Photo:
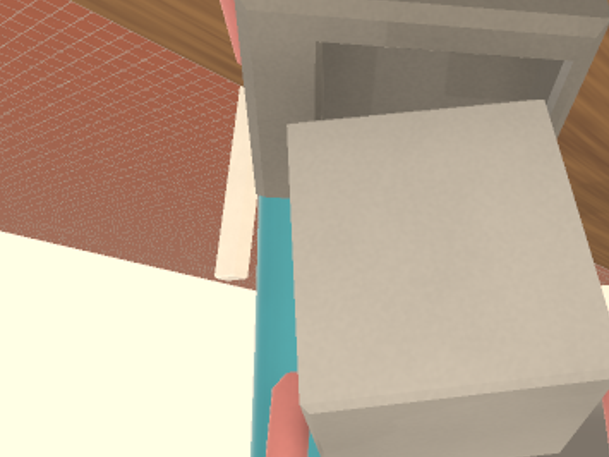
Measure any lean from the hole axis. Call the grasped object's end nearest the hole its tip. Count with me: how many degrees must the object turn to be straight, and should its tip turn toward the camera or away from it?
2 degrees, away from the camera.

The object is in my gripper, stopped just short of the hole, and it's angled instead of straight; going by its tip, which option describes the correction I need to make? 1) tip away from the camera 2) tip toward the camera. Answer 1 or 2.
1

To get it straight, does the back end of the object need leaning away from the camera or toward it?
Toward the camera

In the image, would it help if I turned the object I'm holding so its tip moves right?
Yes

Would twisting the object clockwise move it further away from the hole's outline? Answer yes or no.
No

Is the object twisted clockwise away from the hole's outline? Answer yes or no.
No

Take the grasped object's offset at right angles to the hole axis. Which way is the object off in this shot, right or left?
It's off to the left.

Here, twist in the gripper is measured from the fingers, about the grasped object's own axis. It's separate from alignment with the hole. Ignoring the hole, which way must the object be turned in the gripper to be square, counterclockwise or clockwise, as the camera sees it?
It must be turned counterclockwise in the gripper.
